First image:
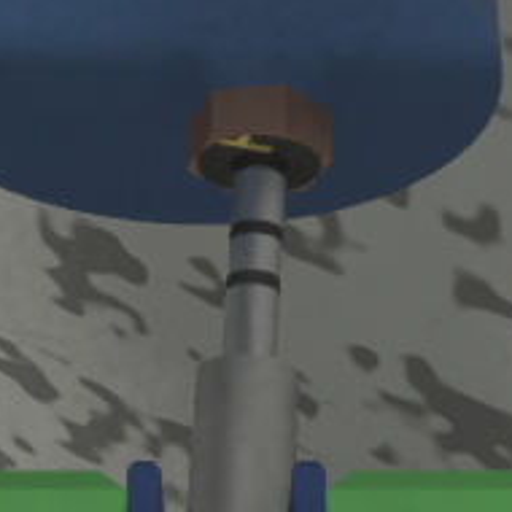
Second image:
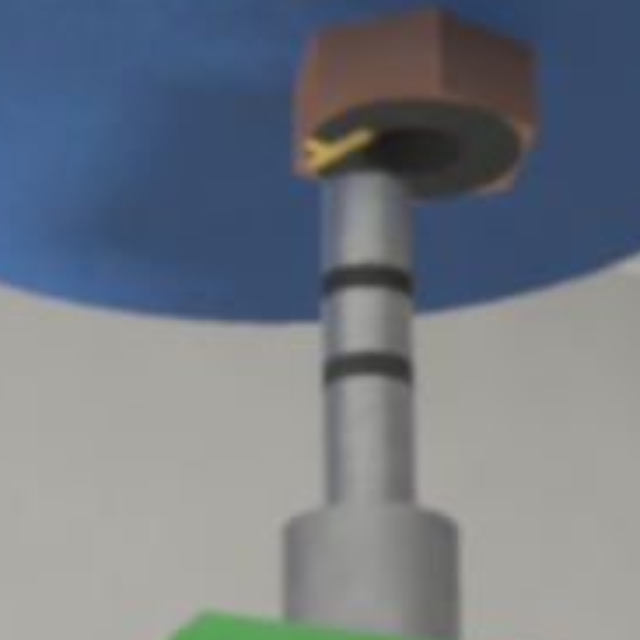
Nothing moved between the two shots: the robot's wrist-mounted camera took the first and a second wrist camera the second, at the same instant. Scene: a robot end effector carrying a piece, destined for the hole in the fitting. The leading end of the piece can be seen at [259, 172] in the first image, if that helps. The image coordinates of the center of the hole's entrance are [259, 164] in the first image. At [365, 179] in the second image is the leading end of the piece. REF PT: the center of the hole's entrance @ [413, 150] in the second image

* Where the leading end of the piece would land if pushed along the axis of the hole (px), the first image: [260, 150]
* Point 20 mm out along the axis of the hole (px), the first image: [255, 451]
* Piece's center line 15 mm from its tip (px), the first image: [247, 388]
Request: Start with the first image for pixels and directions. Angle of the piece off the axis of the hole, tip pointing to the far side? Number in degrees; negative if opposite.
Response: -1
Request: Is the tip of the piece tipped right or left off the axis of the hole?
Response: Right
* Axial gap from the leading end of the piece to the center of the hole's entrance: 2 mm
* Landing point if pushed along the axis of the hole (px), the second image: [364, 140]
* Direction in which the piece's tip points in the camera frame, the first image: [0.06, -0.82, 0.58]
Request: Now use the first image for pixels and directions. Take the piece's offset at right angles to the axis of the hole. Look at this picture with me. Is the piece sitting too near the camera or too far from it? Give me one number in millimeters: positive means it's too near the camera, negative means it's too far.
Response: +2 mm
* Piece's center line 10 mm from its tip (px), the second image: [369, 426]
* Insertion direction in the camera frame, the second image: [0.00, -0.82, 0.58]
